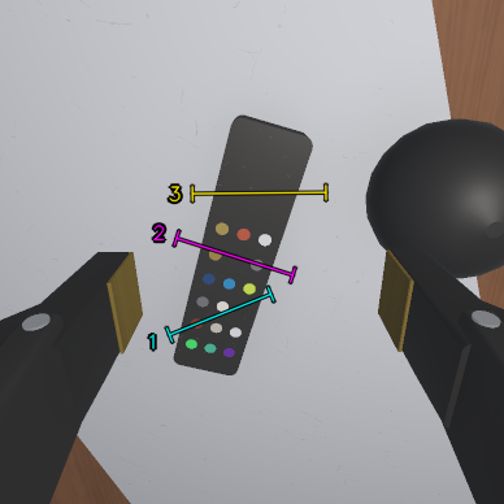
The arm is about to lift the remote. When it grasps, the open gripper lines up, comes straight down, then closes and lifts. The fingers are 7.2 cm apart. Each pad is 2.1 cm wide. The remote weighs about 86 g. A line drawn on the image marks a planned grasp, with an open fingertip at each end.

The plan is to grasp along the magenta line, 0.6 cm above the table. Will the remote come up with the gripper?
Yes
